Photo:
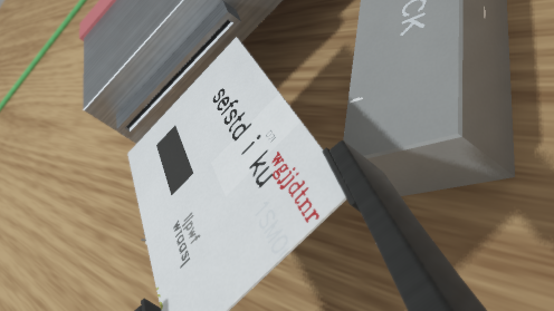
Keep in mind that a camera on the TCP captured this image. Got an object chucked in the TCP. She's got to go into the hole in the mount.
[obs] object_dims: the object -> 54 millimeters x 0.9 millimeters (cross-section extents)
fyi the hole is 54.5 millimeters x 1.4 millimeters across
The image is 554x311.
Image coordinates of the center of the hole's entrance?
[176, 77]

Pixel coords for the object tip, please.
[181, 97]

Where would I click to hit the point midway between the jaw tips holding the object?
[248, 242]

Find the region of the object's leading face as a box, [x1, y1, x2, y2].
[130, 39, 235, 151]

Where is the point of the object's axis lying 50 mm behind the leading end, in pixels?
[217, 182]

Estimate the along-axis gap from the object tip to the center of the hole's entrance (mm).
12.5 mm

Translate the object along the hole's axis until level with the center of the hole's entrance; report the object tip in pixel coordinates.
[176, 77]

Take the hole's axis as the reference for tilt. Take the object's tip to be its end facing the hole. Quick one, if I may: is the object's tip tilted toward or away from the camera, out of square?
Away

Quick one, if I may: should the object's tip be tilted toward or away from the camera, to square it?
Toward

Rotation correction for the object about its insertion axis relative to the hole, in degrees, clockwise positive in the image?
-2.5

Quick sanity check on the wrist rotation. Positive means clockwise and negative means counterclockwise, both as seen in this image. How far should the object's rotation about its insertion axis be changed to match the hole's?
-2.5°

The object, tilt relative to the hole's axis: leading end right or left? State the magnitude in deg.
left, 4.7°

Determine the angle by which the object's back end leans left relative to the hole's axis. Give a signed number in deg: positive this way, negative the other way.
-4.7
